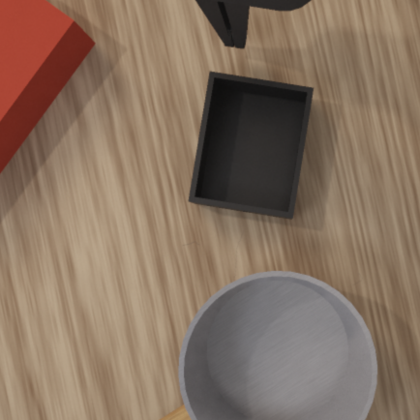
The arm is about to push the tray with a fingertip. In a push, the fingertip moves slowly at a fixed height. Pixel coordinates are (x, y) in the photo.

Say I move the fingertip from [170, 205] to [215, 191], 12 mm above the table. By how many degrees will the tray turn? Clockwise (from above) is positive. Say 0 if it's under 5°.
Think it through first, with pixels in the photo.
In the photo, it goes mostly right.
The center of mass is at [252, 148].
The push's line passes below the center of mass.
Pushing right, below the center of mass, turns it counterclockwise.
Answer: -18
